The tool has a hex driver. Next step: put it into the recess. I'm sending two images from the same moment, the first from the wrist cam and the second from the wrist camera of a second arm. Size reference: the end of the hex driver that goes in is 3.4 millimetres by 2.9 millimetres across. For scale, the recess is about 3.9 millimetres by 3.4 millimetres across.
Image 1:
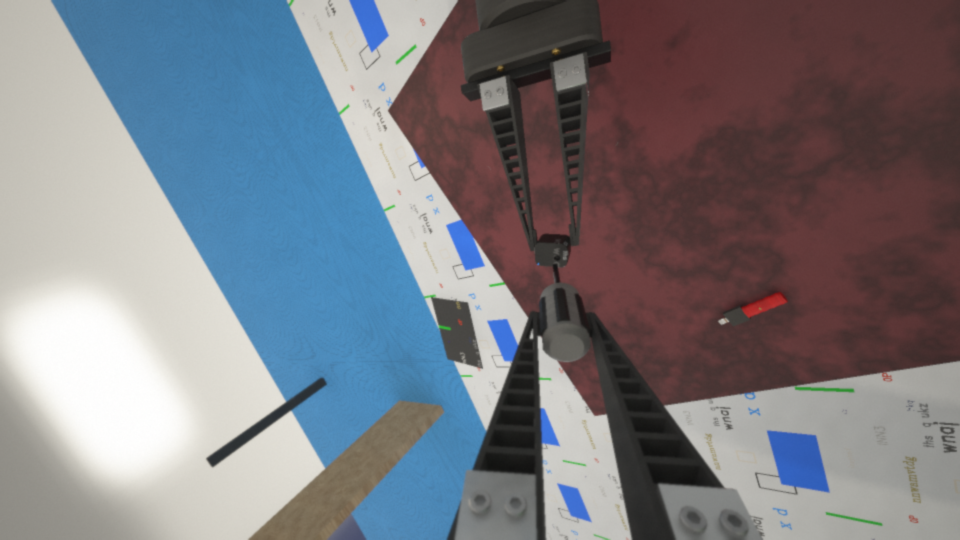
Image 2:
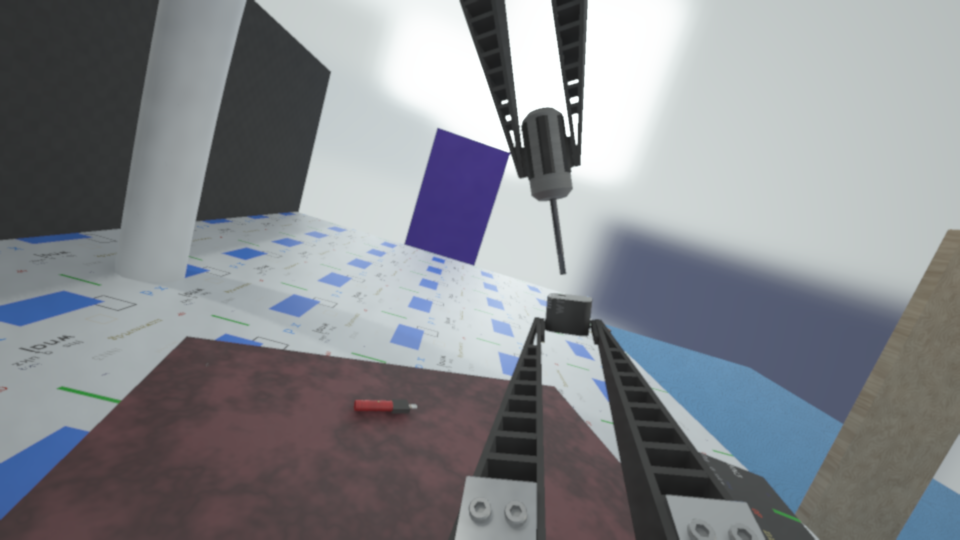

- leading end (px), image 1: (555, 265)
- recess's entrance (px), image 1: (557, 258)
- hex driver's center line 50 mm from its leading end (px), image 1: (561, 311)
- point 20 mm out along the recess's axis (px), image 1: (552, 272)
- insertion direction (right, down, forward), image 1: [0.32, -0.42, 0.85]
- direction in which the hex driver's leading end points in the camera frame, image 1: [0.11, -0.44, 0.89]
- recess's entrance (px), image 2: (561, 295)
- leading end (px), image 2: (563, 274)
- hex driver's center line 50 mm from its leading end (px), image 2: (548, 170)
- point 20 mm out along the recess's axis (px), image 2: (565, 254)
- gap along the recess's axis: 10.1 mm
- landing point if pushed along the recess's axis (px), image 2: (561, 295)
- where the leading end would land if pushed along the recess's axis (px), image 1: (557, 258)
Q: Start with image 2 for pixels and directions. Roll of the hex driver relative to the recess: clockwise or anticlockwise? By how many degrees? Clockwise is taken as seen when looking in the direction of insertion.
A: Hard to tell from this view: somewhere between 38° clockwise and 9° anticlockwise. A closer look or another angle would help.
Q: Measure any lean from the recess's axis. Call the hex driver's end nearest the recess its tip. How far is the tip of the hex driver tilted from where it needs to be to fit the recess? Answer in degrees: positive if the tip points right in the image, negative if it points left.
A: +12°
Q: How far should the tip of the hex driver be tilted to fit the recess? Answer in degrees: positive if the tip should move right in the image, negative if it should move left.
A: -12°
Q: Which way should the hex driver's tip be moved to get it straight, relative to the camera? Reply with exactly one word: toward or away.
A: away
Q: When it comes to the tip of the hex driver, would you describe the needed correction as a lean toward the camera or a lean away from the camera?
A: Away
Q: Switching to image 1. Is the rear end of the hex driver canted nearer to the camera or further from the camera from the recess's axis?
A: nearer
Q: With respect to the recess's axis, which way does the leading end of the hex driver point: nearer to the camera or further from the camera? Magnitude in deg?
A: further, 3°
